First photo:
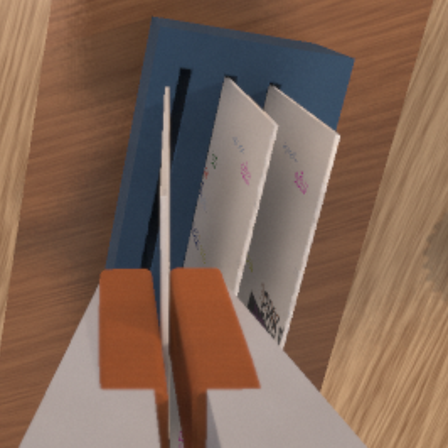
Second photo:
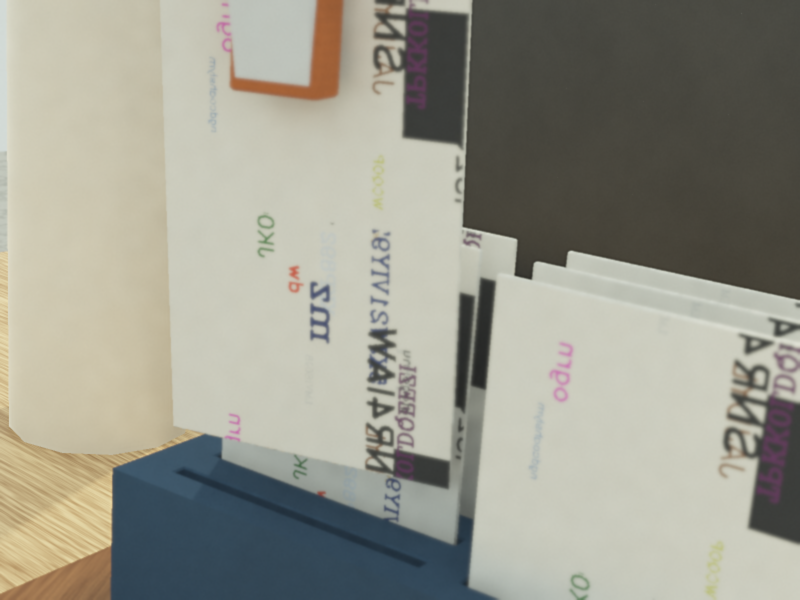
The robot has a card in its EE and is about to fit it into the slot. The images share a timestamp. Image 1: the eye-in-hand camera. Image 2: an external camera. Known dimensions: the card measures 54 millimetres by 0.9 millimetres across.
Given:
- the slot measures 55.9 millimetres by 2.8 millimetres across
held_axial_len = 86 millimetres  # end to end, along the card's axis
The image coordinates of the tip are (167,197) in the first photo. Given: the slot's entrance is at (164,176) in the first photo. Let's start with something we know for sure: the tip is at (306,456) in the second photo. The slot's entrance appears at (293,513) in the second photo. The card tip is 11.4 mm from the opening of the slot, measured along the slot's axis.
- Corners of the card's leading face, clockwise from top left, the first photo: (165,92), (168,92), (169,295), (166,295)
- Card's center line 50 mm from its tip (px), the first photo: (166,282)
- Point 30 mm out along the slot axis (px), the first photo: (174,215)
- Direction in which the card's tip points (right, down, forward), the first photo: [0.14, -0.25, 0.96]
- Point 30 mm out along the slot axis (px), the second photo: (302,352)
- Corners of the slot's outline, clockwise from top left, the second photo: (174,471), (184,467), (427,560), (418,566)
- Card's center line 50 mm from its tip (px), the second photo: (307,176)
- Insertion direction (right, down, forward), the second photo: [-0.07, 0.96, 0.26]
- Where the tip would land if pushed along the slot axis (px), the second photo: (303,516)
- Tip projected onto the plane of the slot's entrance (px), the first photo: (164,183)
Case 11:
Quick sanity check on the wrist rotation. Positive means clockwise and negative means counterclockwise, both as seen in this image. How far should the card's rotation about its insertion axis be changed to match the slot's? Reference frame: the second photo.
11°
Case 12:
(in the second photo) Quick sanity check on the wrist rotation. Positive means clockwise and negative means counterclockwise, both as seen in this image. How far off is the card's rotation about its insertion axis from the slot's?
-11°
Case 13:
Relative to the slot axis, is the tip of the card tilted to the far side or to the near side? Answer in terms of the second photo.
Far side
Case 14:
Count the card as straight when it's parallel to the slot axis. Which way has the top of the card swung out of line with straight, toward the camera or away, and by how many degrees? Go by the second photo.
Toward the camera, 4°
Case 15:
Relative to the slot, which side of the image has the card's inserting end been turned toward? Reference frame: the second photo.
Right
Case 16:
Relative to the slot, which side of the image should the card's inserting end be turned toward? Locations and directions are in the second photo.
Left
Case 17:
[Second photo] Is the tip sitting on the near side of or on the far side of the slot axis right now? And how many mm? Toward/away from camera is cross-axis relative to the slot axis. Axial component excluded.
Near side, 1 mm
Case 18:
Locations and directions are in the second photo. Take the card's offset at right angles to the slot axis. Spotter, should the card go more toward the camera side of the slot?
No
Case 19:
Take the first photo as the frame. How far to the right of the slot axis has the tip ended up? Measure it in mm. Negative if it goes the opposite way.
-1
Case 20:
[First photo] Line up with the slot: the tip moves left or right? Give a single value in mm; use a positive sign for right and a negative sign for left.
1
